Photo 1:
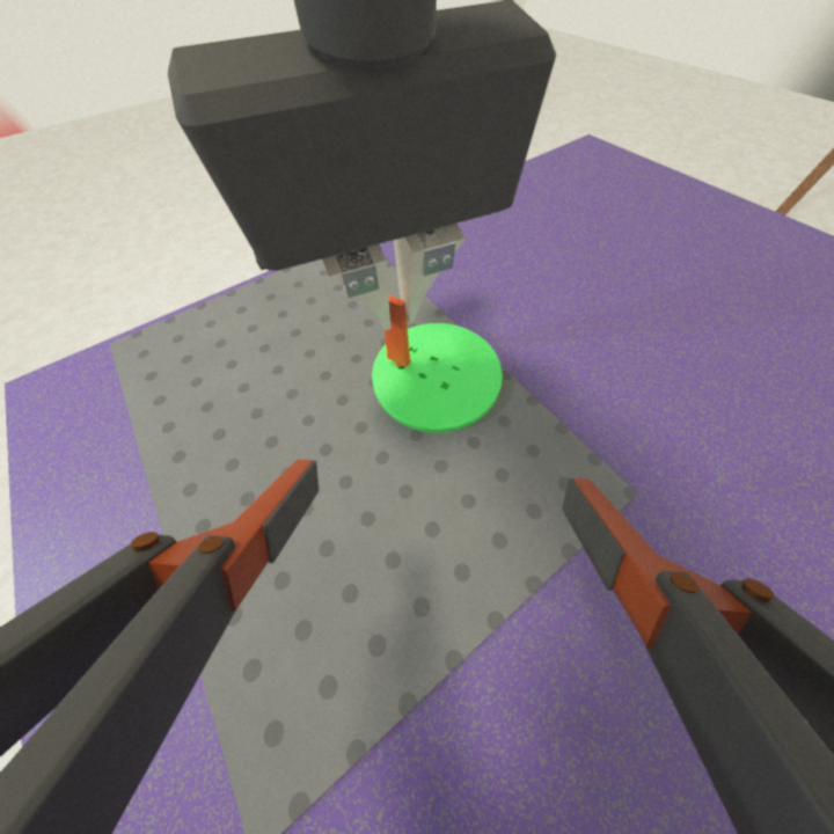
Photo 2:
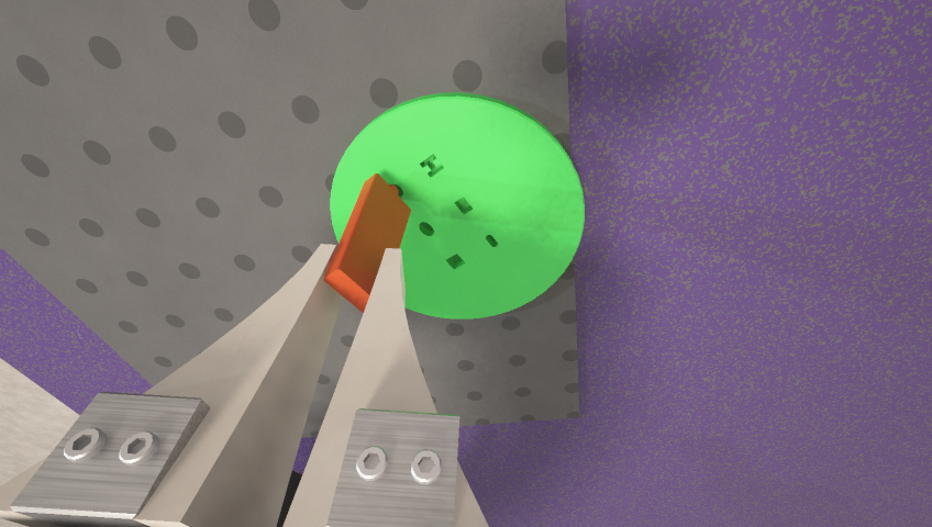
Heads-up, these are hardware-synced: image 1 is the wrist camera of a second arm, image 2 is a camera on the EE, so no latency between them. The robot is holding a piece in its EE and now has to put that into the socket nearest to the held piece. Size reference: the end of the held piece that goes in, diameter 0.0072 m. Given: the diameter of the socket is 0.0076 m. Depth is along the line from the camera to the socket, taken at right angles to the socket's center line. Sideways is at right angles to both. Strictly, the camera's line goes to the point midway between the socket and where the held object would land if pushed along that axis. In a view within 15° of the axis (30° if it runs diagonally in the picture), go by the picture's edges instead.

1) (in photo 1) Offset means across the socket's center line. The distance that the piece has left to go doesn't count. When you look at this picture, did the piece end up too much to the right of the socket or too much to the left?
left

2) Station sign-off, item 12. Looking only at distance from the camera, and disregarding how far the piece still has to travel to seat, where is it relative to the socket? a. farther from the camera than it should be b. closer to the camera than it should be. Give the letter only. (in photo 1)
a

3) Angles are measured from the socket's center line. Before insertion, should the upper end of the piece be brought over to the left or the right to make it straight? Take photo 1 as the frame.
left

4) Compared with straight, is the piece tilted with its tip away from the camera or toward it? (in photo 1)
It's tilted with its tip toward the camera.

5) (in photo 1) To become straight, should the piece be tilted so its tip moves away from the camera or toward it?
It should be tilted so its tip moves away from the camera.

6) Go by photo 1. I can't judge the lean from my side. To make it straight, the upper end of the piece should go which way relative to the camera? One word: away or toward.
toward
